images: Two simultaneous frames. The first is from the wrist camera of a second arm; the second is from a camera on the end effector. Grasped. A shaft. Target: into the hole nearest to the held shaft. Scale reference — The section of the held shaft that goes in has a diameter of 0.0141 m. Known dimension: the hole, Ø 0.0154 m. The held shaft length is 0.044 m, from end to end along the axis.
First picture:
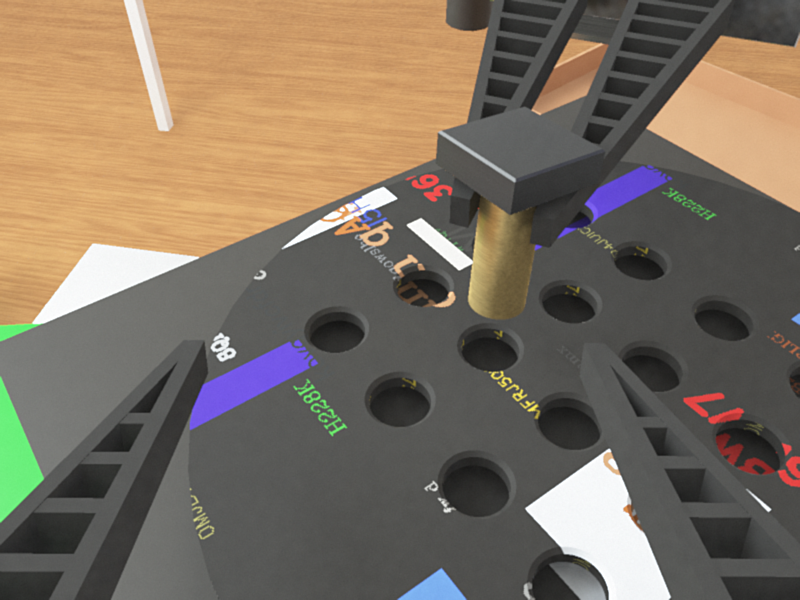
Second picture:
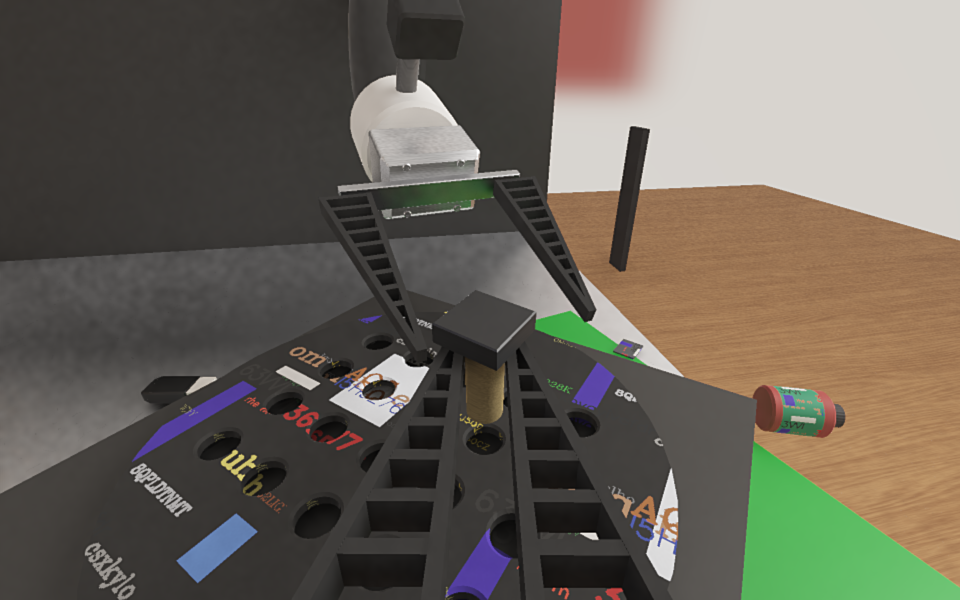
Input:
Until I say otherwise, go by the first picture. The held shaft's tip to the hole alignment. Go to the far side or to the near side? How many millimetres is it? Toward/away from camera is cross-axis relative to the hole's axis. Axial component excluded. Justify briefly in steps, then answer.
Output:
The first picture: lower end at x=496, y=301, hole at x=490, y=346
The second picture: lower end at x=484, y=409, hole at x=484, y=438
Let g be the gap along the axis, d the offset away from the first picture's camera, and s the offset to the right in the first picture
s ≈ 0.2 mm
In the first picture it looks 11.4 mm out along the axis: 0.67 g + 0.74 d = 11.4
In the second picture it looks 10.6 mm out along the axis: 0.7 g - 0.7 d - 0.15 s = 10.6
Solving: g = 16.1 mm, d = 0.9 mm
Answer: near side, 0.9 mm

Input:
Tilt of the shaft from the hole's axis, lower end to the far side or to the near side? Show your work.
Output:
If it were straight, the shaft would be seen about 46° from end-on
It's seen about 52° from end-on
Its tail end leans 52 - 46 = 6° to the far side, so its lower end points to the near side
Answer: near side

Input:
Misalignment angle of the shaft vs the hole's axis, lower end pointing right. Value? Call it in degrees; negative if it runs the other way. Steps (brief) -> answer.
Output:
Lower end at x=496, y=301
30 mm back along its center line: x=512, y=196
If it were straight, that would be at x=508, y=204
The difference has a component of 3.1 px right
At about 4.55 px/mm, that's 3.1 / 4.55 = 0.7 mm
Its tail end leans asin(0.7 / 30) = 1° that way, so its lower end points left
Answer: -1
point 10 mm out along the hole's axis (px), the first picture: x=493, y=320
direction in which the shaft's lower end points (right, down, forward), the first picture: [-0.03, 0.78, 0.62]
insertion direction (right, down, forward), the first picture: [0.01, 0.72, 0.70]
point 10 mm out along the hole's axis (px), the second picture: x=484, y=419
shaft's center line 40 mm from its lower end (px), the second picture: x=485, y=326
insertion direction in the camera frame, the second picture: [-0.01, 0.89, 0.46]
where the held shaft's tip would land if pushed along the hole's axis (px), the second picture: x=484, y=439
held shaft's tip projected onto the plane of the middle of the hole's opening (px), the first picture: x=491, y=344

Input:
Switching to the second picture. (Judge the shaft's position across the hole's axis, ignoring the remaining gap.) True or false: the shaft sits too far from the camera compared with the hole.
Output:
False
